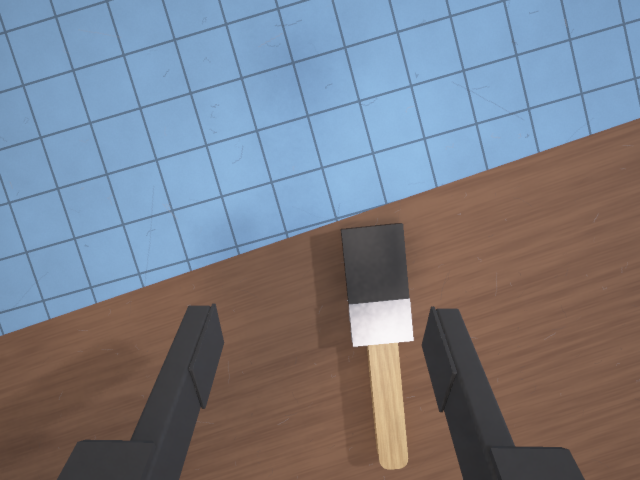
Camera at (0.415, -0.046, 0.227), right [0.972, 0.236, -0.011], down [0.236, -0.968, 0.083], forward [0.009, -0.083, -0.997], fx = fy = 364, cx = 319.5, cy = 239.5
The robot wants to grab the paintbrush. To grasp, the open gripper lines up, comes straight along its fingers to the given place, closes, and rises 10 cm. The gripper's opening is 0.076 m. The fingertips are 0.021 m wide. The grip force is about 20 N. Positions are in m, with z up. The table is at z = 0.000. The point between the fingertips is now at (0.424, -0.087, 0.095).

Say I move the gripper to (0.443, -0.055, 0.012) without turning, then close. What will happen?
It's held firmly, and lifts cleanly.

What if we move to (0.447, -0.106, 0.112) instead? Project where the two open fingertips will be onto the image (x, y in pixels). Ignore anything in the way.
(259, 409) and (489, 412)

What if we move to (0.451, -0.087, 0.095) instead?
(289, 340) and (494, 342)

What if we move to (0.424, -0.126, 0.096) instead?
(198, 419) and (399, 422)

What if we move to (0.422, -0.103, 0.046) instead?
(237, 322) and (386, 324)

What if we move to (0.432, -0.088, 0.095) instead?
(239, 330) and (445, 333)

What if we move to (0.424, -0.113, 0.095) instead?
(205, 388) and (407, 391)

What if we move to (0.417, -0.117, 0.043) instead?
(223, 343) and (369, 344)

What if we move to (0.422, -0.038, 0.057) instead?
(261, 196) and (425, 197)
